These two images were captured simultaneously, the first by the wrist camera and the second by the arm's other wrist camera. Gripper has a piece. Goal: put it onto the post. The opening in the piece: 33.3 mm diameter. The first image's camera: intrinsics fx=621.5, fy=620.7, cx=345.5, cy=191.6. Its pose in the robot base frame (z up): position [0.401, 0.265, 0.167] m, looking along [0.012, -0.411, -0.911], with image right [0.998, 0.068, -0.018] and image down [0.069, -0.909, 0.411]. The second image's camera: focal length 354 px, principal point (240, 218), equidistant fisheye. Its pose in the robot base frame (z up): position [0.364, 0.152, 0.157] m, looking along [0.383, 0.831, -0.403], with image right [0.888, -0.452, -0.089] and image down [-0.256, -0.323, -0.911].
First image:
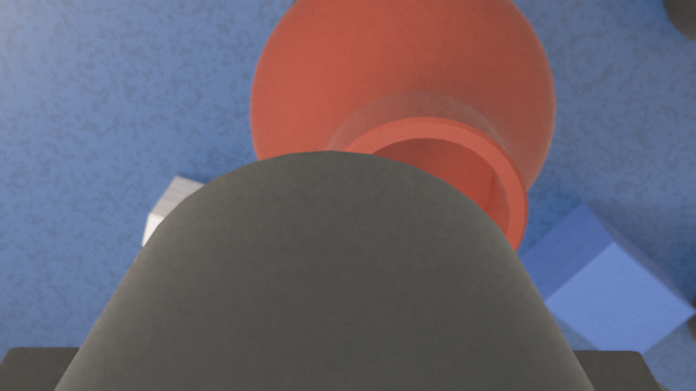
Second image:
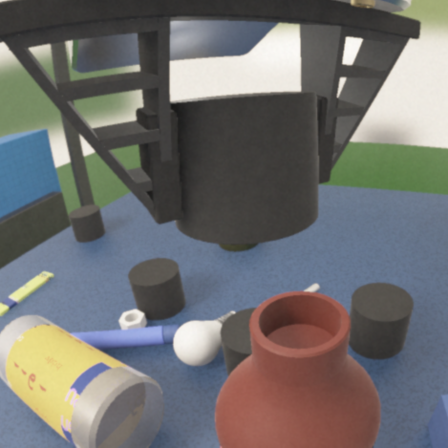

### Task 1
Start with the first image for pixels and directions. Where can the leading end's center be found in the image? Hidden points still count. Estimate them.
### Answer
(328, 342)
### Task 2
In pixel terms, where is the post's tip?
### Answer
(421, 220)
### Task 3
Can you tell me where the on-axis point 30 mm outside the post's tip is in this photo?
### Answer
(447, 347)
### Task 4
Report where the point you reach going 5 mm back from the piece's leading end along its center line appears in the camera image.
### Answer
(328, 378)
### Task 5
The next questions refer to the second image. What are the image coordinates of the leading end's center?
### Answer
(246, 214)
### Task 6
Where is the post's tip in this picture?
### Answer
(300, 319)
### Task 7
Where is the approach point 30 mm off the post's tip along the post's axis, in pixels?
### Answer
(299, 234)
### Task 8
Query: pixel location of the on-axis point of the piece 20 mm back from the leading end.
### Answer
(240, 137)
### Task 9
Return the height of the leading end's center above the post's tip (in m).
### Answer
0.0377
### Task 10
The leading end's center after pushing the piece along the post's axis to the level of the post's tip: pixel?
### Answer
(256, 324)
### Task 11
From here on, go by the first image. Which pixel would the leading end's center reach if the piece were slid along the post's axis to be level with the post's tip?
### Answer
(339, 180)
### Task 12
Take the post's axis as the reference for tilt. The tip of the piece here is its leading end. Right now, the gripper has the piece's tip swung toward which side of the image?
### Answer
Left
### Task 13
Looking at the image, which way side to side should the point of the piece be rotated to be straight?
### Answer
Right
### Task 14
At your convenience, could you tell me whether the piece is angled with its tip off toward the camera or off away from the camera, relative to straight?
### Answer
Away
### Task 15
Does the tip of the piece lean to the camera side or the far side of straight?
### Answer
It leans to the far side, by 2°.
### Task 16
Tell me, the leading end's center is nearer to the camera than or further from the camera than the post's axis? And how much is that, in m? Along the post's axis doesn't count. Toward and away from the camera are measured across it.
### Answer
0.0077 m nearer
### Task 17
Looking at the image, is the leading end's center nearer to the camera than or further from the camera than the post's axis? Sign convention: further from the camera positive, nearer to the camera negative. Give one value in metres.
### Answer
-0.0077
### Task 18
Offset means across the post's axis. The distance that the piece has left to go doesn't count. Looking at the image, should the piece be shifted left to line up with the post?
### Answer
No
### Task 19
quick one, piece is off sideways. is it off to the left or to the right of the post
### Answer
to the left
